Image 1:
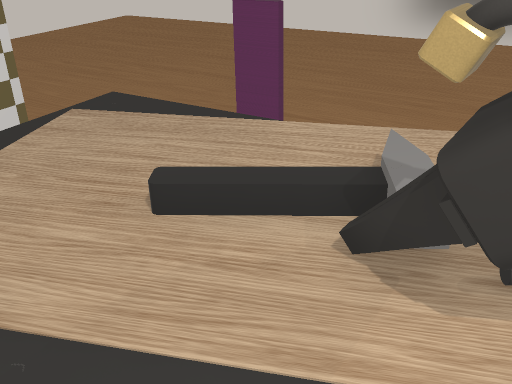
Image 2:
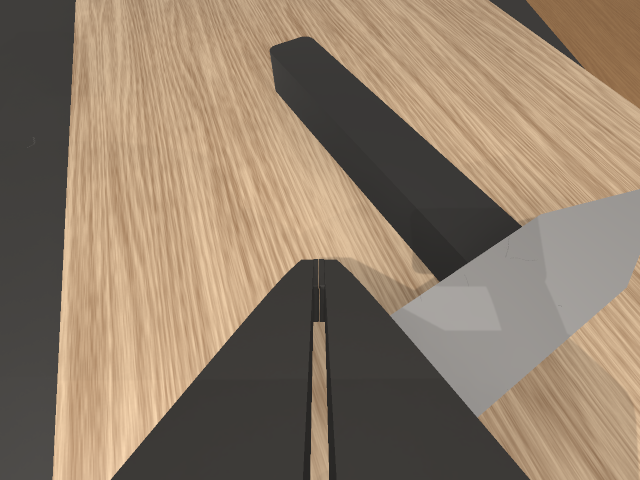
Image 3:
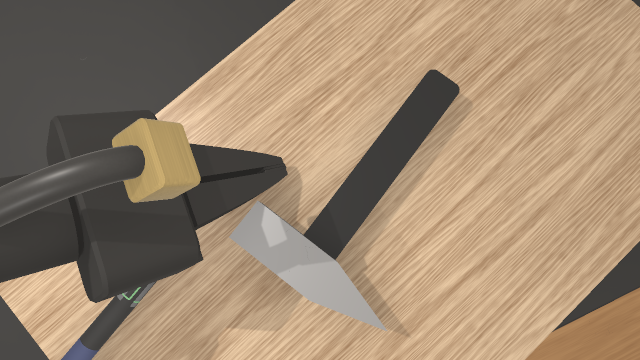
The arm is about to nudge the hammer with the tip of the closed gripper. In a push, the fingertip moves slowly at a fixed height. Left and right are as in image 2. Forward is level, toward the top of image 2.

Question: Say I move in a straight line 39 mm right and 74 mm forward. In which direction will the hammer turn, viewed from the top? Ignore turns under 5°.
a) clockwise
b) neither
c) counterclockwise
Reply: a
